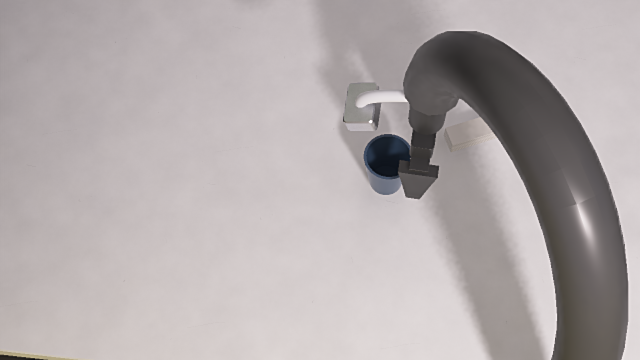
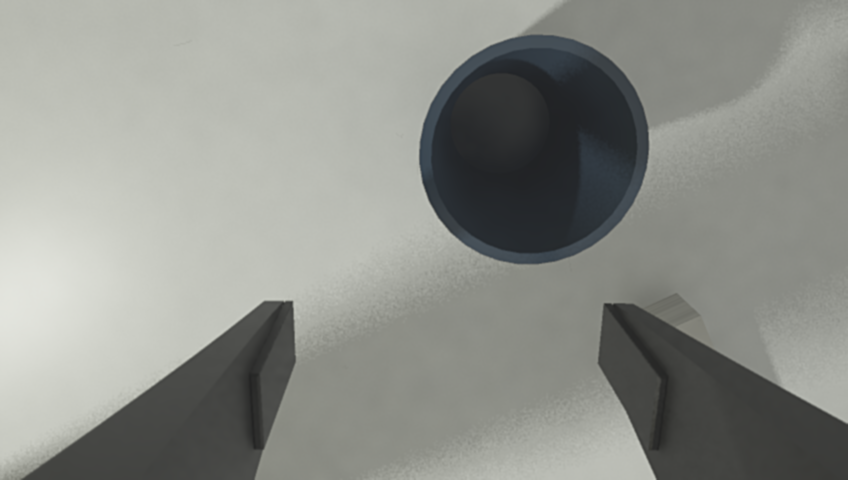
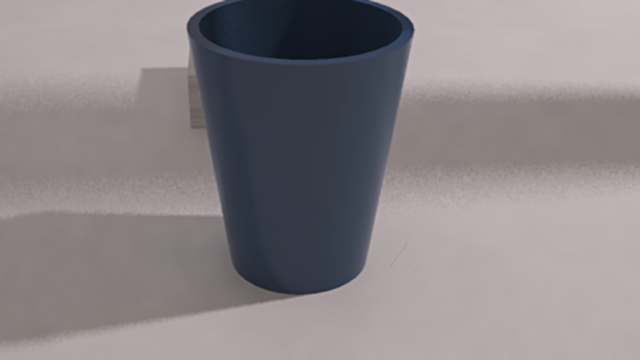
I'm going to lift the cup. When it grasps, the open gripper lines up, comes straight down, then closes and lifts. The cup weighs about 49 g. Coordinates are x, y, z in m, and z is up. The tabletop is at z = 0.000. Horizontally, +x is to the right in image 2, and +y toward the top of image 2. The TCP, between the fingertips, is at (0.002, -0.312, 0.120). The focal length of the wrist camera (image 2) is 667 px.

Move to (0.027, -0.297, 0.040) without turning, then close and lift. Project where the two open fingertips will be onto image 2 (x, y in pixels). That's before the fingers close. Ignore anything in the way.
(400, 200) and (612, 203)

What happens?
It's held firmly, and lifts cleanly.

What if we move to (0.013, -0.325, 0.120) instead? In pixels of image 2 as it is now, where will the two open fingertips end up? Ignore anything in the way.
(338, 378) and (636, 379)

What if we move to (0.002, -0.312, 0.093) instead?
(310, 292) and (574, 294)

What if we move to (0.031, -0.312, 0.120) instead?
(411, 330) and (713, 332)
